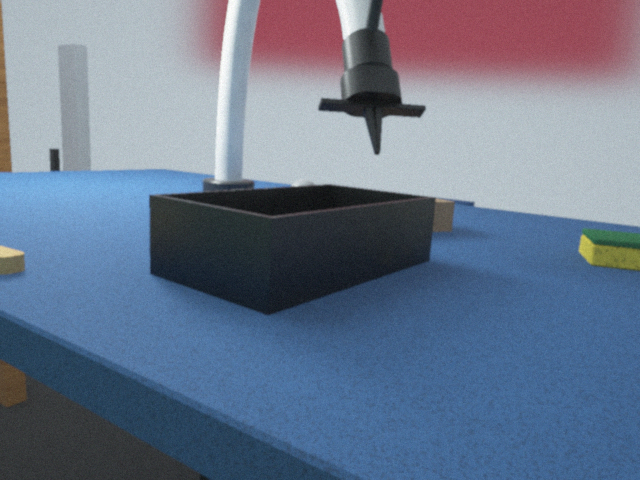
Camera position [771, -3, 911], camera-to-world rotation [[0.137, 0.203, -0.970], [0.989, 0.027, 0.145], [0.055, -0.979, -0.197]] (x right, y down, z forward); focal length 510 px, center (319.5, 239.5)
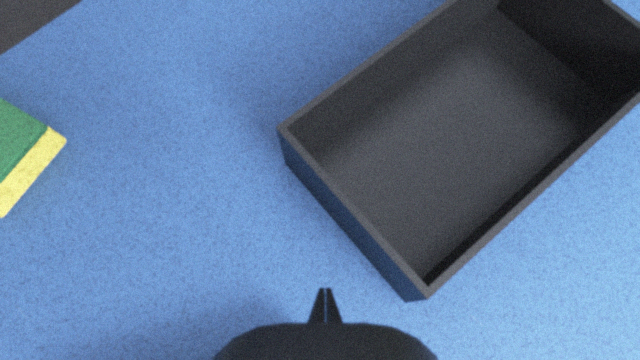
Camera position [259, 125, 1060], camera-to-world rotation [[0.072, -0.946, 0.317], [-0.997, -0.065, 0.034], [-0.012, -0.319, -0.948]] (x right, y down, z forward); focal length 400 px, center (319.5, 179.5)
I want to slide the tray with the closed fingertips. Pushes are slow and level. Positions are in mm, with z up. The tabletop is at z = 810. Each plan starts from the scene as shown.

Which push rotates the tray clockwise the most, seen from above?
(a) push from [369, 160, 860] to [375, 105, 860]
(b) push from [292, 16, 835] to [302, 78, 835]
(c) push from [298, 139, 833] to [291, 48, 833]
(b)
